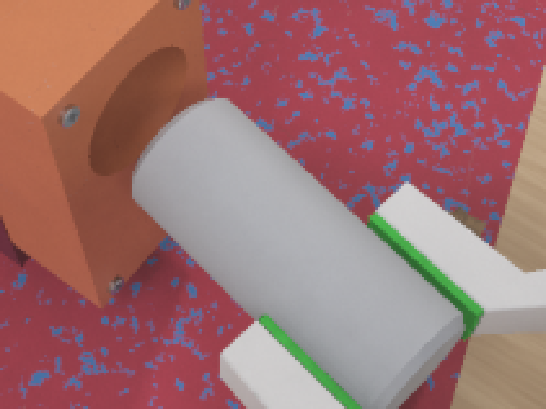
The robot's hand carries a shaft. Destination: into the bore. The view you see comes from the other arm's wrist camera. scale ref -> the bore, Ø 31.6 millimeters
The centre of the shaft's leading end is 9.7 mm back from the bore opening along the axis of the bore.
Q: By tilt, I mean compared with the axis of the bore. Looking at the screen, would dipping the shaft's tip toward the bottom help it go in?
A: Yes

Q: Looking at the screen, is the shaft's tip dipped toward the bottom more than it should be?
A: No

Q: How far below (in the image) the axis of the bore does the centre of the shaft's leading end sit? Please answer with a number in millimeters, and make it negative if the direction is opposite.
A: 1.5

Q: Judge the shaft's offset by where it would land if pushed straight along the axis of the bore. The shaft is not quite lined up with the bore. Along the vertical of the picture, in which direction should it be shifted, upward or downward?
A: Upward

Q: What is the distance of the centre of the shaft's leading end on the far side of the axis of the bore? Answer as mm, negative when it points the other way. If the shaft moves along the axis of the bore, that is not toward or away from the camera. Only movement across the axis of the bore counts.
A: 3.8

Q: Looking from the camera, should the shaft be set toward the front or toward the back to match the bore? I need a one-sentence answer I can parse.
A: It should be set toward the front.
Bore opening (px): (139, 111)
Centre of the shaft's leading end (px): (176, 145)
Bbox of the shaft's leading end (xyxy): [132, 99, 219, 190]
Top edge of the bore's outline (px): (181, 49)
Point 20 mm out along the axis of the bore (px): (214, 161)
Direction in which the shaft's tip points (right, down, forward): [-0.70, -0.64, 0.33]
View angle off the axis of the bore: 66°
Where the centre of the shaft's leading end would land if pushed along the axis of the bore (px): (141, 121)
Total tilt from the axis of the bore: 9°
